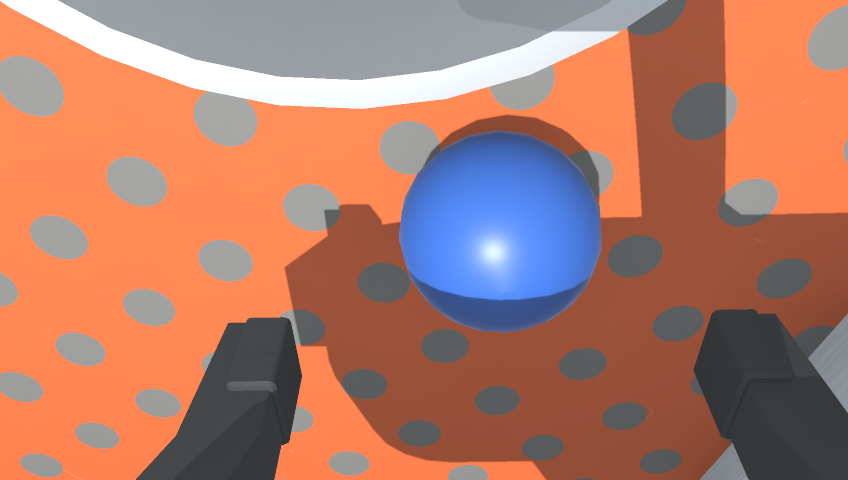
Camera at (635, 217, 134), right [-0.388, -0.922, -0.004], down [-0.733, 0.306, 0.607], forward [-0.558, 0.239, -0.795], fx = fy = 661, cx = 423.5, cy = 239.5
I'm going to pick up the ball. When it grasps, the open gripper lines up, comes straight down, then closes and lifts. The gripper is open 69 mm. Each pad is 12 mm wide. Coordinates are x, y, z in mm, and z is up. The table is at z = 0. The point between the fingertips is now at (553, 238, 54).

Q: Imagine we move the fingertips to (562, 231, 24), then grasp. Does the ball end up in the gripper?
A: Yes

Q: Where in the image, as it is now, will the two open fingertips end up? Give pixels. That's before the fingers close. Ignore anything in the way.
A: (330, 196) and (678, 189)

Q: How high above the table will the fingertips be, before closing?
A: 24 mm
